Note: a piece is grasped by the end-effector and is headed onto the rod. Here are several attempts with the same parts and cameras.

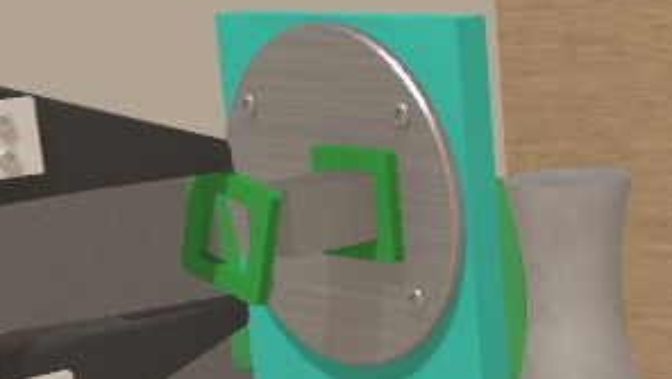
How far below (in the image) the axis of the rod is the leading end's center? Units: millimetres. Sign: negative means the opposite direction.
0.4
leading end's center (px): x=236, y=230

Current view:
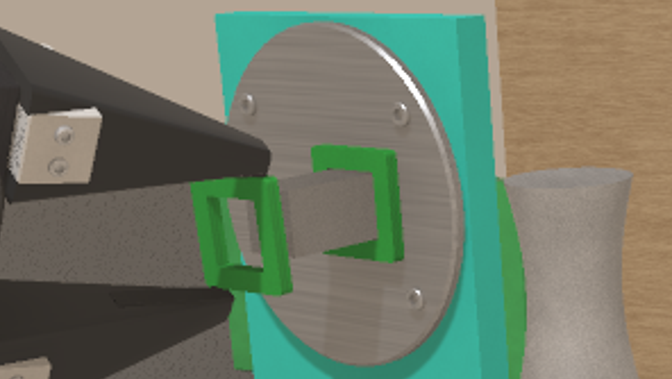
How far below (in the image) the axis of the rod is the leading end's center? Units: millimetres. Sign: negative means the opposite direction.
0.9
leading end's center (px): x=247, y=230

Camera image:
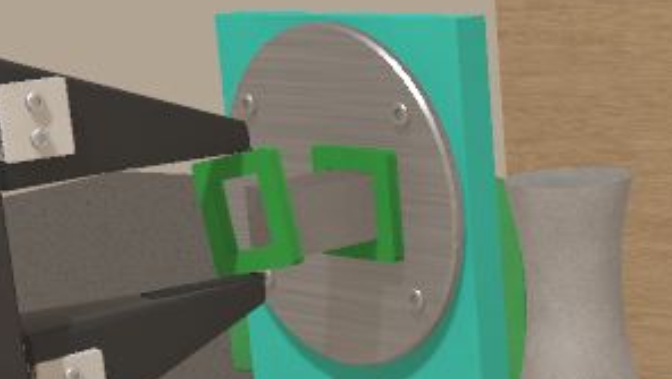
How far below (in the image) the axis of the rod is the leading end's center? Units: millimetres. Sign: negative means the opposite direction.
-3.4
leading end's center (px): x=253, y=211

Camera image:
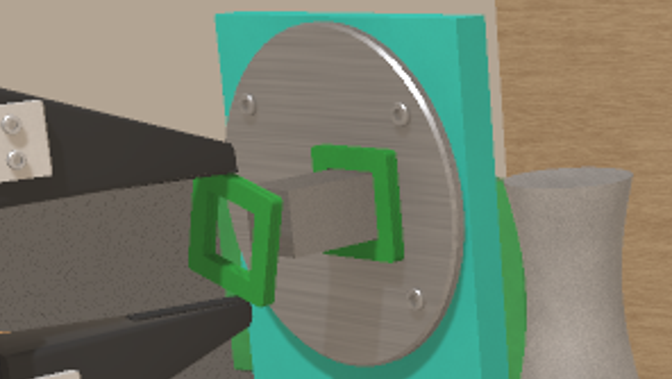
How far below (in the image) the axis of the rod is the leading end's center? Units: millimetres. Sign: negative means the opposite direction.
1.0
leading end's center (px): x=240, y=232

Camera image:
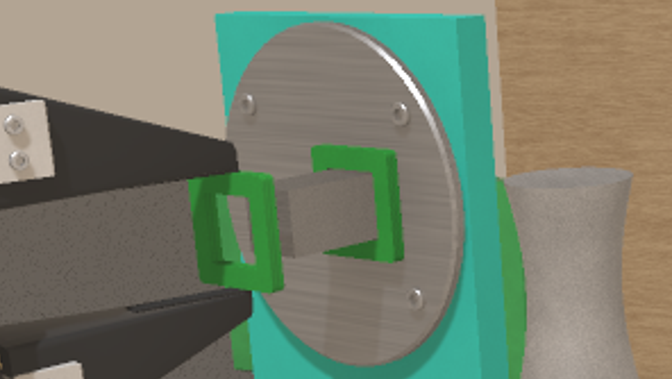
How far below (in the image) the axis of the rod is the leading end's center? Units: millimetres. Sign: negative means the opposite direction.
0.0
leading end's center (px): x=242, y=228

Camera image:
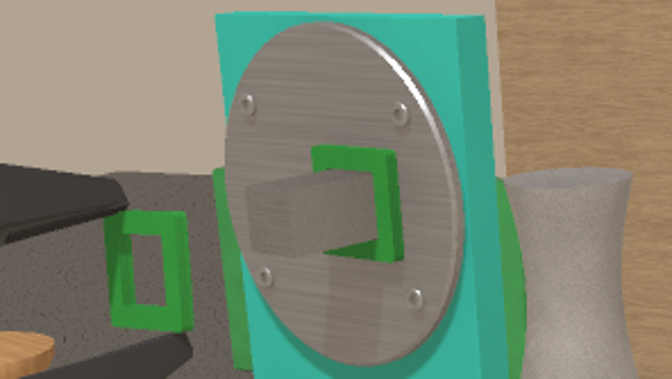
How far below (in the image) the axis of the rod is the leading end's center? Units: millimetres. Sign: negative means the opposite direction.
5.4
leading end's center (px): x=155, y=269

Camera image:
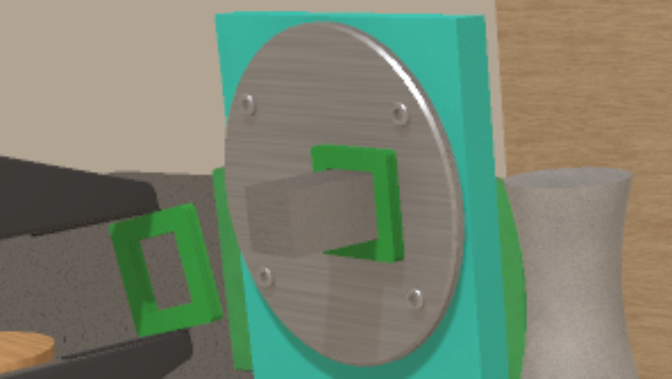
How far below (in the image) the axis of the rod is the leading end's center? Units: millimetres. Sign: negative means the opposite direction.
6.4
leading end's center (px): x=171, y=270

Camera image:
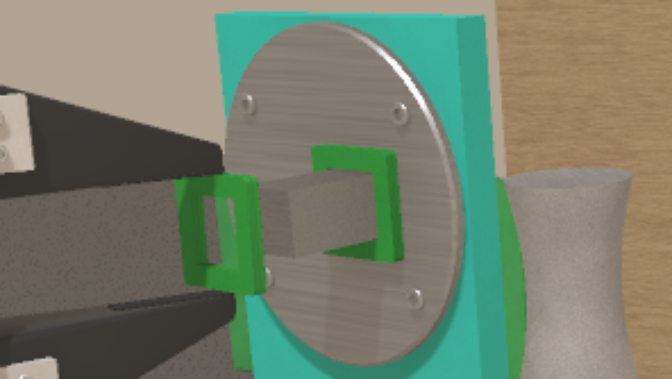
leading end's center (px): x=227, y=230
